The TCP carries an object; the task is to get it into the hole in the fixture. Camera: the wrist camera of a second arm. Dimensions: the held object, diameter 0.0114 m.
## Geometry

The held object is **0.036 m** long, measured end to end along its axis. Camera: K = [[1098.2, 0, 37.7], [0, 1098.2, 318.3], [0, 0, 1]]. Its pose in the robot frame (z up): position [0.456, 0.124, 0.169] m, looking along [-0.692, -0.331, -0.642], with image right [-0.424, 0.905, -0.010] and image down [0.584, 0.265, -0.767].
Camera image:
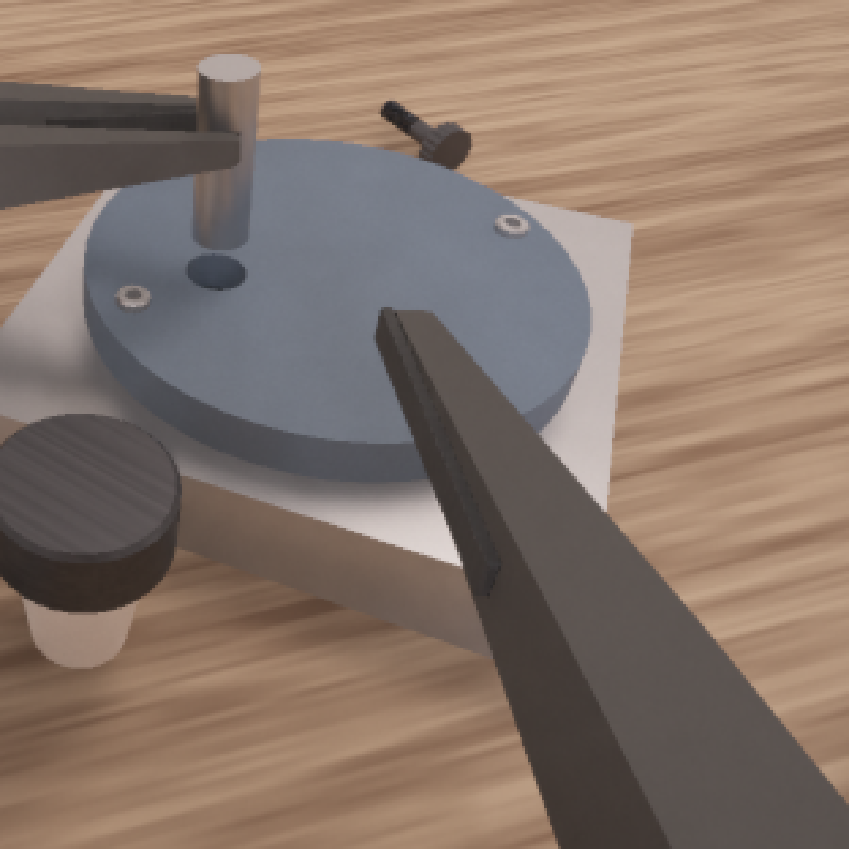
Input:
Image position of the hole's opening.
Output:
[216, 271]

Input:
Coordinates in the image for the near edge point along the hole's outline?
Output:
[214, 290]

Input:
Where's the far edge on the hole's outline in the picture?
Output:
[218, 254]

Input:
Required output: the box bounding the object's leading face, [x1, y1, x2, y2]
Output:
[192, 219, 248, 250]

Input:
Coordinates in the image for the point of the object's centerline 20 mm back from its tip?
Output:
[225, 146]

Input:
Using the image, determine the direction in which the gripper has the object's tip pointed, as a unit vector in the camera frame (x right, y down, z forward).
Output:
[0.06, 0.79, 0.61]

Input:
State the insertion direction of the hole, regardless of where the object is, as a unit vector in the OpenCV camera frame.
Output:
[0.01, 0.77, 0.64]

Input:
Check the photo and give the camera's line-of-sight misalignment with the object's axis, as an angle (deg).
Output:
56°

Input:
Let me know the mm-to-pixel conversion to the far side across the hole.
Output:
2.9

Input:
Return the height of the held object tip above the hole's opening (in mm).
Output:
9.4 mm

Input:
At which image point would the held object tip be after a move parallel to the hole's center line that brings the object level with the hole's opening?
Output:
[216, 271]

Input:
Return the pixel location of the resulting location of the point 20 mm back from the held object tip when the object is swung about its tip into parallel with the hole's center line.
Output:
[230, 148]

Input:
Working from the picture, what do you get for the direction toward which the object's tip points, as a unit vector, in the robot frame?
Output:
[0.01, 0.06, -1.00]

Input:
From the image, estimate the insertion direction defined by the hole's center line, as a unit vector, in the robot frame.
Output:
[0.00, 0.00, -1.00]

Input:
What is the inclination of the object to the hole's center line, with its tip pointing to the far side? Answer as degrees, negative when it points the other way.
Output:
-1

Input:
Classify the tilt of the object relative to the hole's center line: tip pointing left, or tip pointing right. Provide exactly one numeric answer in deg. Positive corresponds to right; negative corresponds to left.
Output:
3

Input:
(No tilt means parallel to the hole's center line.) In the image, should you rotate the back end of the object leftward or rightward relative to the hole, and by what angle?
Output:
Rightward, 3°

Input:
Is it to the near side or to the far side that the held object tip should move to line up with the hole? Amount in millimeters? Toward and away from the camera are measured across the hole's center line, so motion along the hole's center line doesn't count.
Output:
0.0 mm
